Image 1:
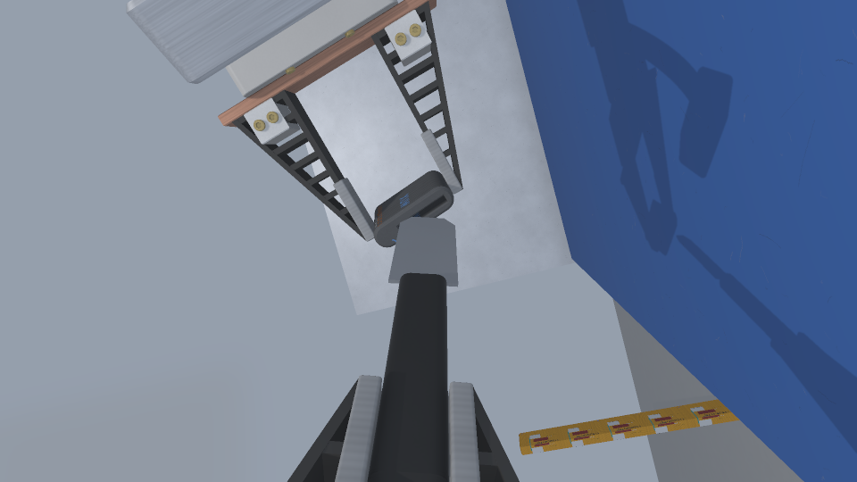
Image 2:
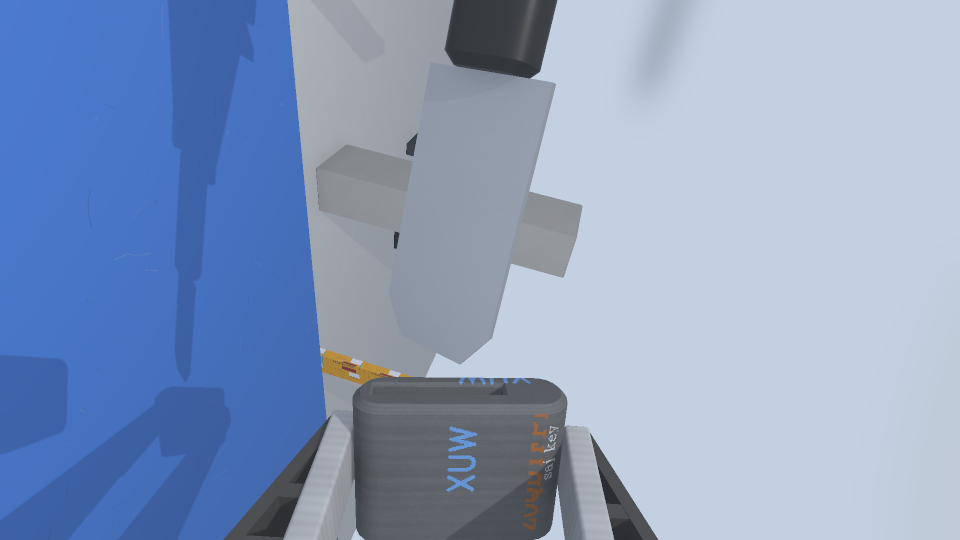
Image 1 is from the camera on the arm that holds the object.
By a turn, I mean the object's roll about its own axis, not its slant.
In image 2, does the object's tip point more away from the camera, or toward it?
Away
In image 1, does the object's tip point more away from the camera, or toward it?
Away
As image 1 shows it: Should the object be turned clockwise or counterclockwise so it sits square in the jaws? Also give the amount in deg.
Clockwise, 1.4°
